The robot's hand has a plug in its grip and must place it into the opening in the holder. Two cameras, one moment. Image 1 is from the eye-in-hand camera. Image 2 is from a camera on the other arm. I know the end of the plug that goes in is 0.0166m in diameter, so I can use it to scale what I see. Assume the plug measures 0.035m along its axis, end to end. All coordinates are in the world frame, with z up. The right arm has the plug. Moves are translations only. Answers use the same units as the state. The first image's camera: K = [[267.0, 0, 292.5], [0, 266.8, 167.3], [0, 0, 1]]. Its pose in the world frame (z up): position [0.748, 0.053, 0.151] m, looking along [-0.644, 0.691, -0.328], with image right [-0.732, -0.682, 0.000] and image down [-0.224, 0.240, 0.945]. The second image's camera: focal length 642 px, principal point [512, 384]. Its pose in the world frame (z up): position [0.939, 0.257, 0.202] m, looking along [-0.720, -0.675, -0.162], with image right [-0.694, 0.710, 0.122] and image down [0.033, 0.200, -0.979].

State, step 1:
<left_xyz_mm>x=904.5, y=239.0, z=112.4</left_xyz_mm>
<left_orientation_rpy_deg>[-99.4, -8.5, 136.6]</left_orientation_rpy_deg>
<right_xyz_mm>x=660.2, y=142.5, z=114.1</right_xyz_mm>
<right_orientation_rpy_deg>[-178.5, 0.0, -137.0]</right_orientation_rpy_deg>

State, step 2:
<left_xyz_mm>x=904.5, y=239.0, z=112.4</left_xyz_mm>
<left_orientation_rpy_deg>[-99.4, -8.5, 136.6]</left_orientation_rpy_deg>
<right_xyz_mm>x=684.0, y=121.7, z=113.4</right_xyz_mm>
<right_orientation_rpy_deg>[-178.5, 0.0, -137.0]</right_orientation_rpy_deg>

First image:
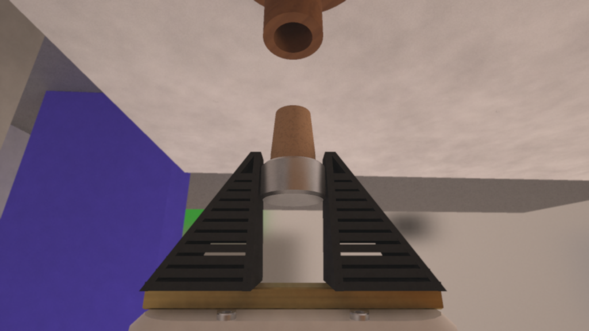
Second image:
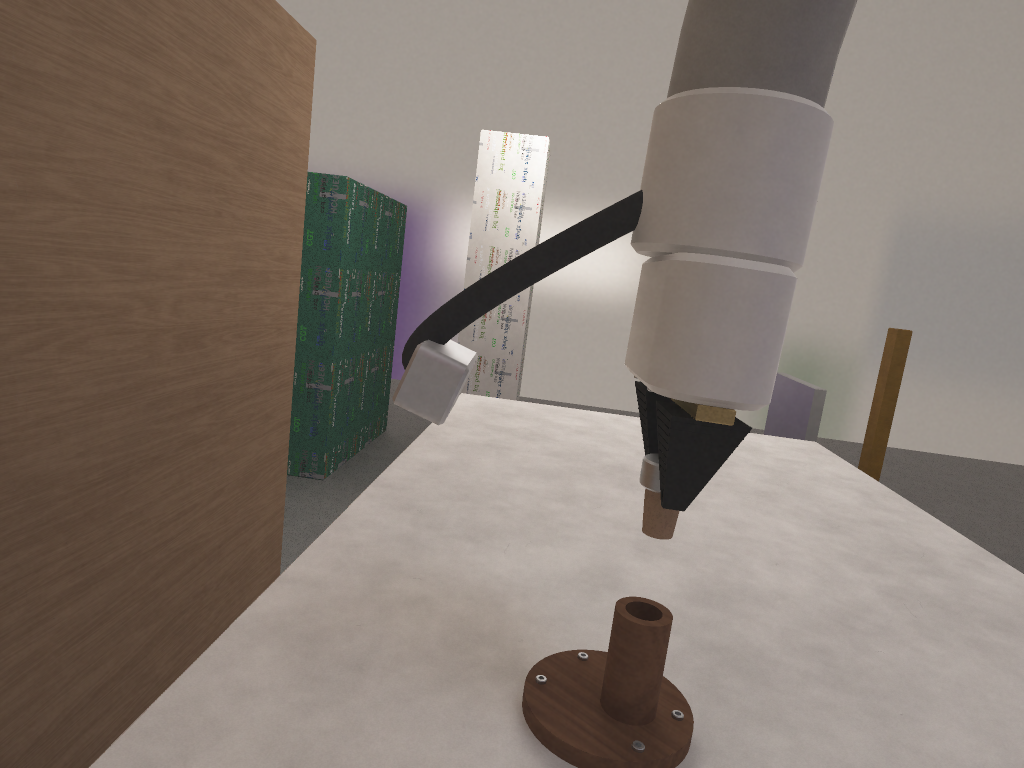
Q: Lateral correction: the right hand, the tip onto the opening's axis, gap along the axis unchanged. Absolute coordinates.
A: x=684.1, y=121.6, z=113.4
